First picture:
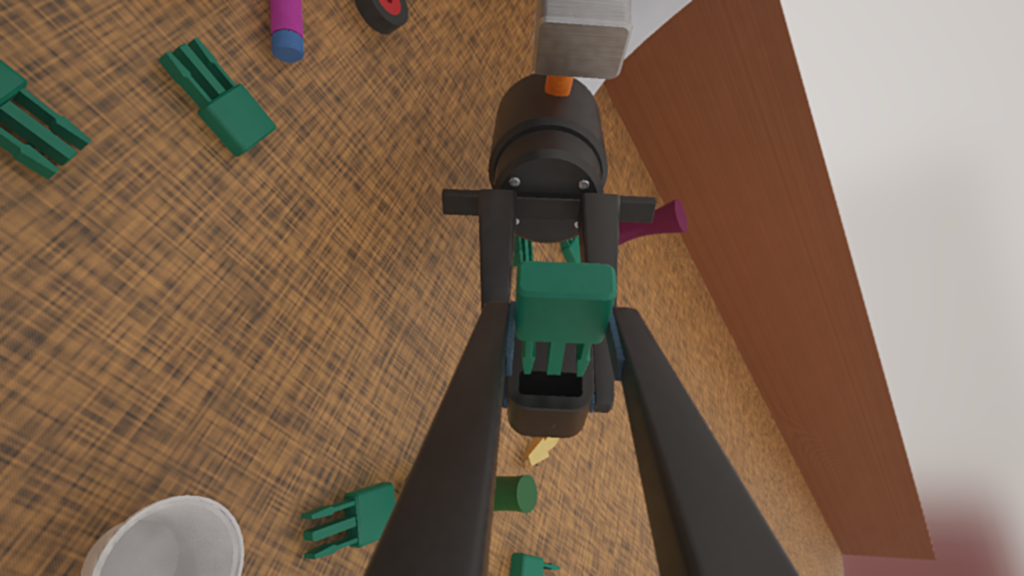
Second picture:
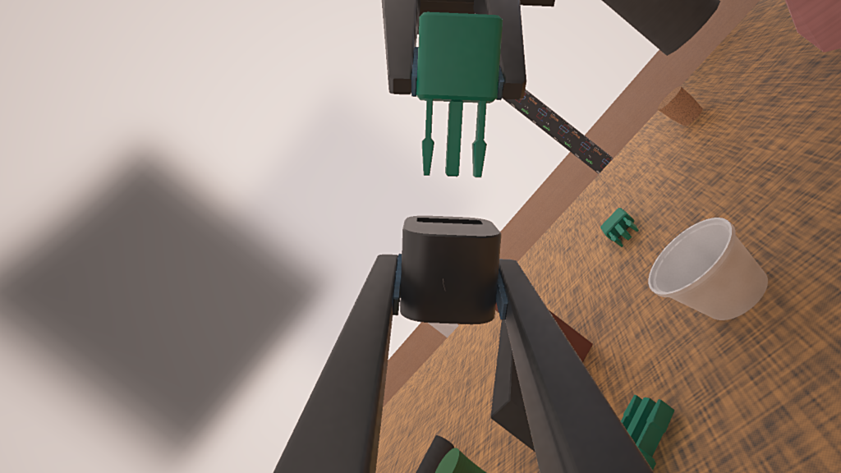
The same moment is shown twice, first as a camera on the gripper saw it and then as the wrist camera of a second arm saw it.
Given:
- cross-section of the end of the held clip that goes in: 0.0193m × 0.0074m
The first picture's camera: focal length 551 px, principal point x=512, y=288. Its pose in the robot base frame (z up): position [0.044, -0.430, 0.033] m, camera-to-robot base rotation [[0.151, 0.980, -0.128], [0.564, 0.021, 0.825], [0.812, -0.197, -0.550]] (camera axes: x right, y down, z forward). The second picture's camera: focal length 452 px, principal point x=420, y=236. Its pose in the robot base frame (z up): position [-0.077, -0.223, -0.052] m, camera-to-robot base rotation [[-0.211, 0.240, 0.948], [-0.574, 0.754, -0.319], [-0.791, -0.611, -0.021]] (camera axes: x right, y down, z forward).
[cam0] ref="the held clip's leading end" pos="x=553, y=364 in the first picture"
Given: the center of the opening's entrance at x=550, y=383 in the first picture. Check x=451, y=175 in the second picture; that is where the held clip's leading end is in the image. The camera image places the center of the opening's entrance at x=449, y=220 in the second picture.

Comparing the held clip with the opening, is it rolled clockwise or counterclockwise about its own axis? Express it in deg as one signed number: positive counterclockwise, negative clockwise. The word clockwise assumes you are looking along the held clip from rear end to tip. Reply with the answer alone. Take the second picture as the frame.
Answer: 0
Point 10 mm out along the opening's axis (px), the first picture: x=552, y=369
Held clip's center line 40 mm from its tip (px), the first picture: x=564, y=289
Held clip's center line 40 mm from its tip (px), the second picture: x=459, y=35
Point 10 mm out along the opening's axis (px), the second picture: x=451, y=188
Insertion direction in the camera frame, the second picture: [-0.04, 0.98, 0.21]
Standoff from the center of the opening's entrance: 0.0140 m
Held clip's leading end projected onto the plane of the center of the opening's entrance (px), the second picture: x=449, y=220
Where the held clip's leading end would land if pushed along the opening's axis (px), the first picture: x=550, y=383
